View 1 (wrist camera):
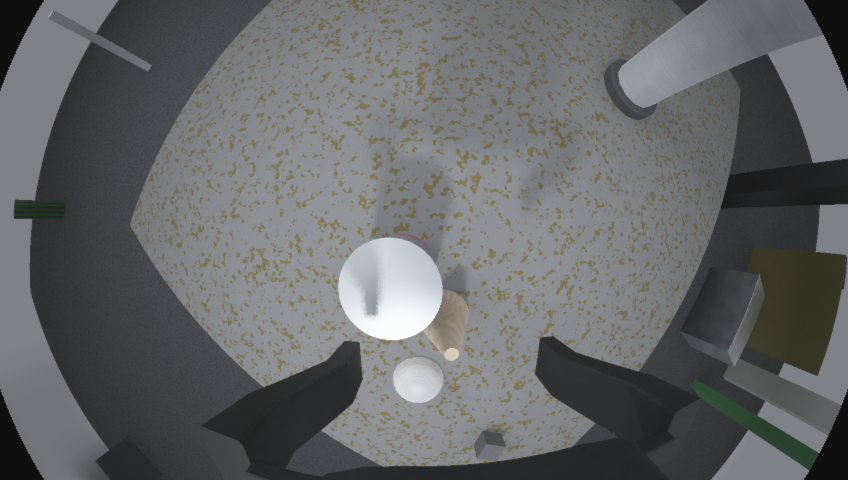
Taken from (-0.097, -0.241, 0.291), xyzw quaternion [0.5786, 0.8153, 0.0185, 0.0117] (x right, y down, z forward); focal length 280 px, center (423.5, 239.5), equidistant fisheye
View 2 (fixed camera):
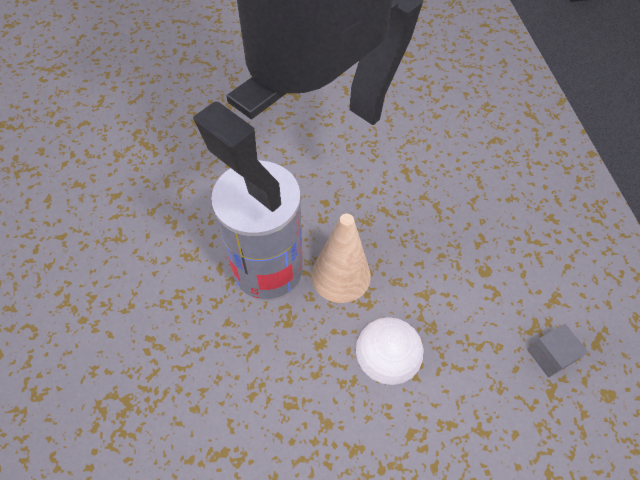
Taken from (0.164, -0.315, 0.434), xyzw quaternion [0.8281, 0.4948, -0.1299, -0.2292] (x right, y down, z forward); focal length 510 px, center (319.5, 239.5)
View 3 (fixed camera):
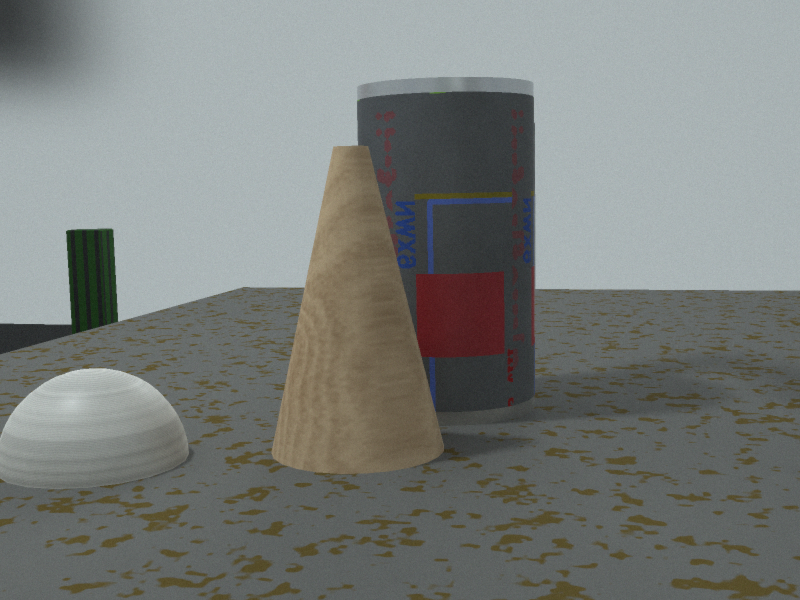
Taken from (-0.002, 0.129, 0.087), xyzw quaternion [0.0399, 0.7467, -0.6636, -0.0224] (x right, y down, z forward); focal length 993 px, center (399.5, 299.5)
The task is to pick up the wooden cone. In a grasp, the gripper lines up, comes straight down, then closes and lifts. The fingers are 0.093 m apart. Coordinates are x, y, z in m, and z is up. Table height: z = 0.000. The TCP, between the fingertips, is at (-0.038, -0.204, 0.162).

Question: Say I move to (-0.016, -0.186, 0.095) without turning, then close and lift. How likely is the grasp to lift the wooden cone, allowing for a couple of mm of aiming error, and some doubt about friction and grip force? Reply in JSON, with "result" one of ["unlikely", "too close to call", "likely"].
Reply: {"result": "likely"}

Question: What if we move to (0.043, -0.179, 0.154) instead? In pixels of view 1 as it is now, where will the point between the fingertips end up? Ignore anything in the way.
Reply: (441, 461)

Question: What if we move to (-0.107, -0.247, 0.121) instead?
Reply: (419, 209)

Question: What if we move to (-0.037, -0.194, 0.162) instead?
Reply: (470, 369)

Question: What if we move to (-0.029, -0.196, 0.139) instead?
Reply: (455, 360)
